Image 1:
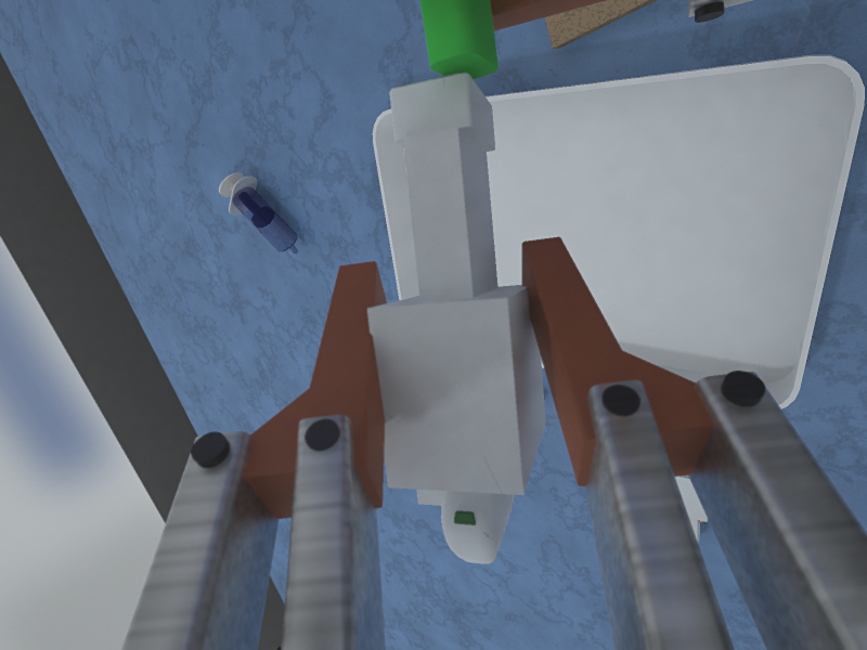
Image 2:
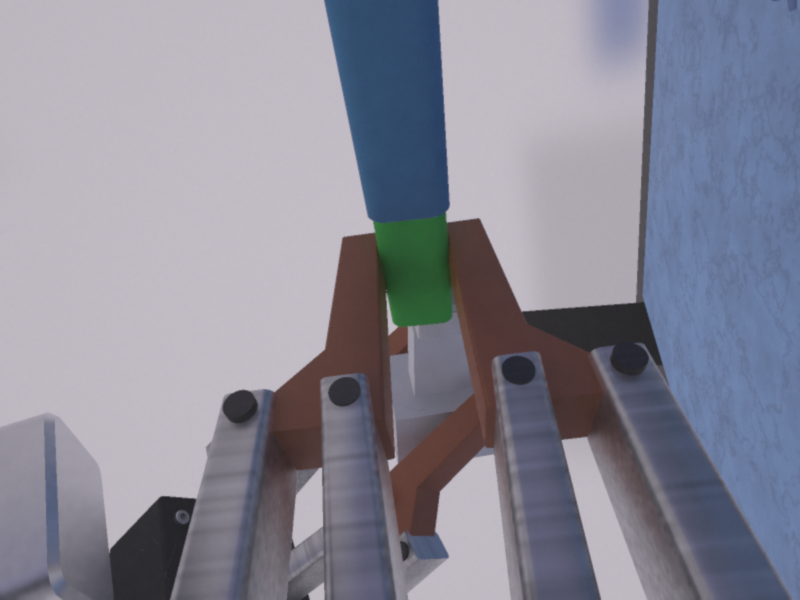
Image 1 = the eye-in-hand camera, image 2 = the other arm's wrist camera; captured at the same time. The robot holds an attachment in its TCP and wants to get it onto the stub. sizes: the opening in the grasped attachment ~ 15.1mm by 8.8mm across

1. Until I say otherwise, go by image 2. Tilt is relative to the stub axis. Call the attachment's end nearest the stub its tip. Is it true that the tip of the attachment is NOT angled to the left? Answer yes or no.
yes
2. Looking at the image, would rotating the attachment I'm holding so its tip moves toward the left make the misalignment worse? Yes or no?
No
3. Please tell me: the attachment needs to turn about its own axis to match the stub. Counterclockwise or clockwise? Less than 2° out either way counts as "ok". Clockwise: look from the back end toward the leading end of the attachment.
Counterclockwise
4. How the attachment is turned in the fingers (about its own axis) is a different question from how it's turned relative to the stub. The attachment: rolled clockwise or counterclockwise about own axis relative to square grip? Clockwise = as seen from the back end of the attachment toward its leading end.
Counterclockwise
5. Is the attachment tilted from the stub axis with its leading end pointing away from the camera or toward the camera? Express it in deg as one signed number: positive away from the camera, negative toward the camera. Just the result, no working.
-1
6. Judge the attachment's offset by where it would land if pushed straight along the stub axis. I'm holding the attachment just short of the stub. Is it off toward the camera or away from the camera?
It's off away from the camera.
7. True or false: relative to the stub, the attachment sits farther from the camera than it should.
True
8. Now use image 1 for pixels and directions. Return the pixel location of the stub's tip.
(465, 68)
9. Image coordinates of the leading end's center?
(444, 97)
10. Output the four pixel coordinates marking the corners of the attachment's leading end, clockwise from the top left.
(387, 88), (467, 70), (492, 105), (426, 119)
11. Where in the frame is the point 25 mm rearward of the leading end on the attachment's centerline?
(457, 238)
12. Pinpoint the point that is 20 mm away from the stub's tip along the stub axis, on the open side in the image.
(483, 197)
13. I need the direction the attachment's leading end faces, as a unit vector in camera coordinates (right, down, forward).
[-0.10, -0.99, -0.11]
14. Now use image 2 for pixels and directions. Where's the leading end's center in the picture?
(453, 291)
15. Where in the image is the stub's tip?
(421, 313)
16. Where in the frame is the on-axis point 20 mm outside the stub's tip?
(428, 367)
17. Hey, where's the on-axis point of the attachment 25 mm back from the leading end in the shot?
(448, 355)
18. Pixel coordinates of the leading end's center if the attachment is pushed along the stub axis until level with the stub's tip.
(453, 287)
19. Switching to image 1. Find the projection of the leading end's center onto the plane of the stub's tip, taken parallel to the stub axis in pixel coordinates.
(443, 90)
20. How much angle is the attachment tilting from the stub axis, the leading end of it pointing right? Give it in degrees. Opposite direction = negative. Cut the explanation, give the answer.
3
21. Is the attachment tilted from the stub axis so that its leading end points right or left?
Right
